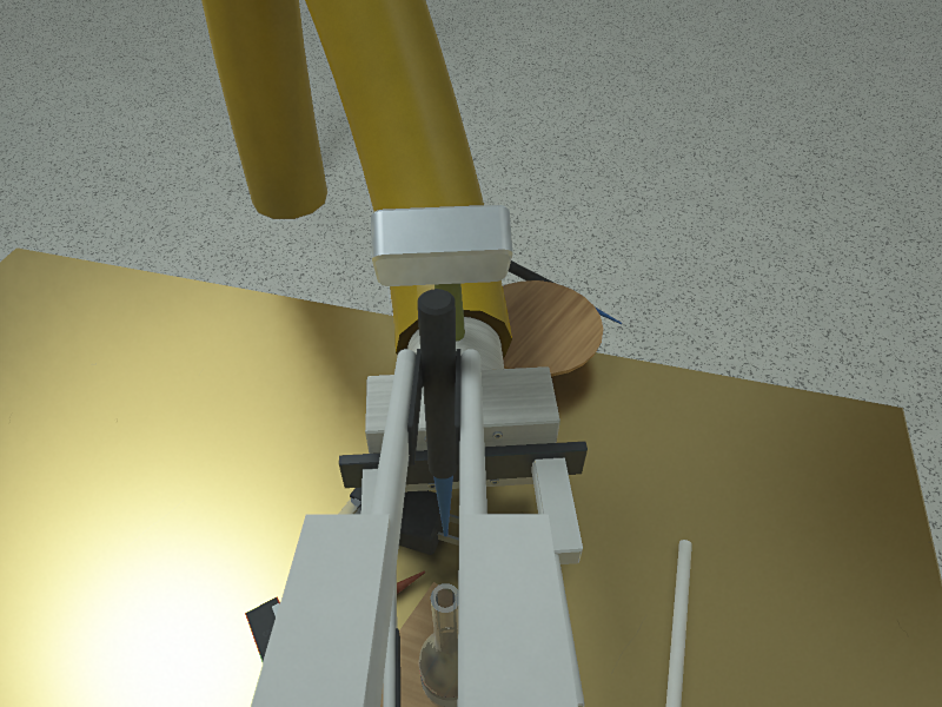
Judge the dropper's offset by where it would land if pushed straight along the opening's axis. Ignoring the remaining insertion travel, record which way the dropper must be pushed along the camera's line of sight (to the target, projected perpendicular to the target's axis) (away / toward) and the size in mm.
Toward, 7.7 mm

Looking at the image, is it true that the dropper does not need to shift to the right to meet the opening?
Yes

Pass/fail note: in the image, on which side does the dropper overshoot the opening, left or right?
Right

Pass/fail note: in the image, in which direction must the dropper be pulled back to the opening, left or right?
Left
